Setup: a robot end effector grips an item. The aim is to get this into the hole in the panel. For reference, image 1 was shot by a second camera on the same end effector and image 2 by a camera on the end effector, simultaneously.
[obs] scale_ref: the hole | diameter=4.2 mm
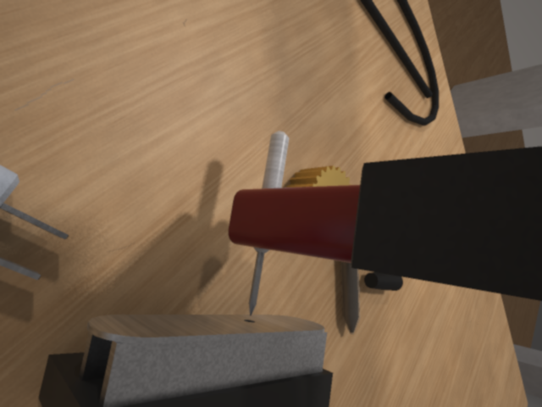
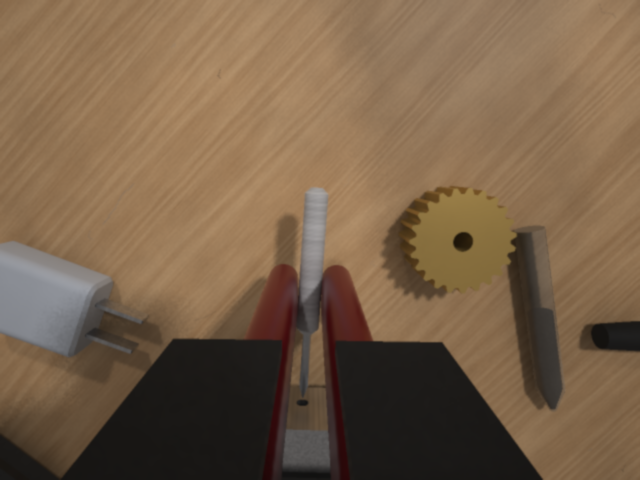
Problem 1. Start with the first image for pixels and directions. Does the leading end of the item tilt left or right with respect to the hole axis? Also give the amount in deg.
0°

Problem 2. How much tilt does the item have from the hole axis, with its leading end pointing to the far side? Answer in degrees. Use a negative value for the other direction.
-2

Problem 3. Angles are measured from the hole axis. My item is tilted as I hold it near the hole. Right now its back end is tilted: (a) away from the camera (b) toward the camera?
a
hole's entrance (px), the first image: [249, 321]
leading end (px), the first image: [250, 315]
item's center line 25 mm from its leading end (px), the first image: [261, 247]
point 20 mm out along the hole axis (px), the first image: [258, 265]
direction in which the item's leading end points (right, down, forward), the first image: [-0.16, 0.97, -0.18]
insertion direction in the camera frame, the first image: [-0.15, 0.98, -0.15]
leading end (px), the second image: [302, 397]
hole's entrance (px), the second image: [302, 402]
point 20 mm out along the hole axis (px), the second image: [304, 347]
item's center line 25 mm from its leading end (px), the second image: [307, 327]
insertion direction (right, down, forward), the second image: [-0.05, 0.99, 0.17]
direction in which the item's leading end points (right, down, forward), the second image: [-0.07, 0.99, 0.15]
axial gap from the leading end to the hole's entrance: 1.9 mm
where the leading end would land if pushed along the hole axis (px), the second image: [302, 402]
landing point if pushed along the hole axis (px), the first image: [249, 321]
